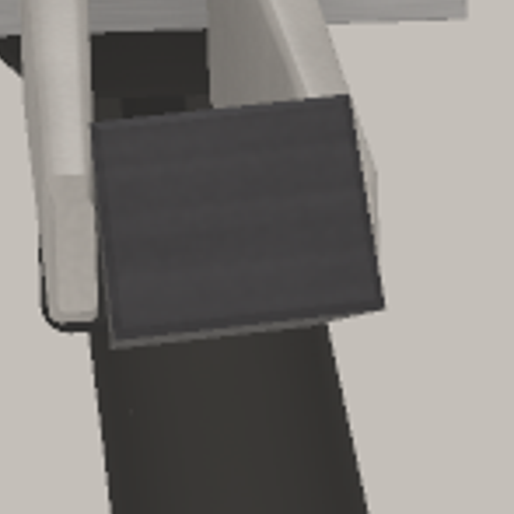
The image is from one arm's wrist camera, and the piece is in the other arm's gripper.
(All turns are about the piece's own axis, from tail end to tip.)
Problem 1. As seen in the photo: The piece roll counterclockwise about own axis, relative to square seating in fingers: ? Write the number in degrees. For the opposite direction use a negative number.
4

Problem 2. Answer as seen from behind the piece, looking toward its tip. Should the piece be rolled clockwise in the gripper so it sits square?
No
